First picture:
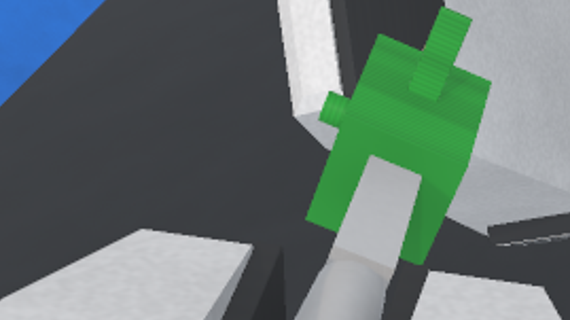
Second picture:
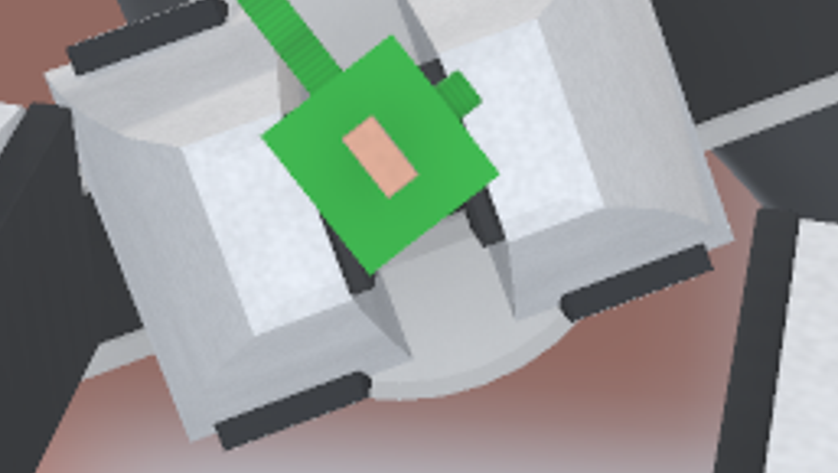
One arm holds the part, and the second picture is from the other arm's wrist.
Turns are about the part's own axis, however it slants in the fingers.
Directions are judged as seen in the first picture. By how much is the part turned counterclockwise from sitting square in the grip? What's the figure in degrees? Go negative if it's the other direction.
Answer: -18
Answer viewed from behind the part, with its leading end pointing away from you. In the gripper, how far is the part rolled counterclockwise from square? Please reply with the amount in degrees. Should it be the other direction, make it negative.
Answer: -18
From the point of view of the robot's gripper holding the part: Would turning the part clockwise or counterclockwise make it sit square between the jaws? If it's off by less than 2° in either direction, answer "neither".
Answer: counterclockwise
